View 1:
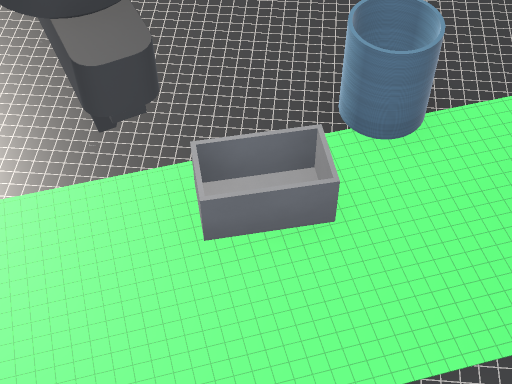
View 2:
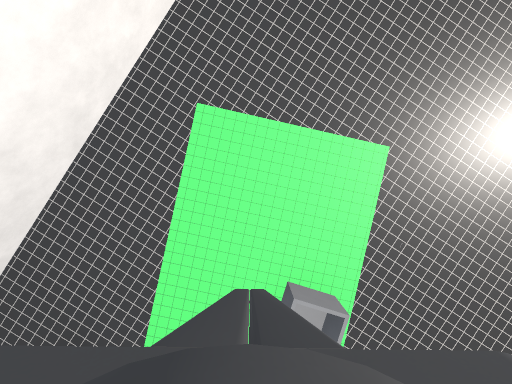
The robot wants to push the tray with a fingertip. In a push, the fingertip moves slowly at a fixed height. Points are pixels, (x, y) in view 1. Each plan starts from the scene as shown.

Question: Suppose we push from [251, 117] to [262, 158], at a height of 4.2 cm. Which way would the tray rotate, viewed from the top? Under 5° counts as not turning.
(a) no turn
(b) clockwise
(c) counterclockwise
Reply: a

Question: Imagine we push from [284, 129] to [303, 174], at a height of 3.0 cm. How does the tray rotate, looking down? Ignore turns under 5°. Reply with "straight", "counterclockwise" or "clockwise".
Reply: clockwise

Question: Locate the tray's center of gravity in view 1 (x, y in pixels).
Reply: [263, 185]

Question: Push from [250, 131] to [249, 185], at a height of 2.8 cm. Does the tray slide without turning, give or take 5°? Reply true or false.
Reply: false

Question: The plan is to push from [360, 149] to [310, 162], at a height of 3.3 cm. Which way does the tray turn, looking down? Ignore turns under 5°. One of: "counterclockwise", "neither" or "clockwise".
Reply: neither
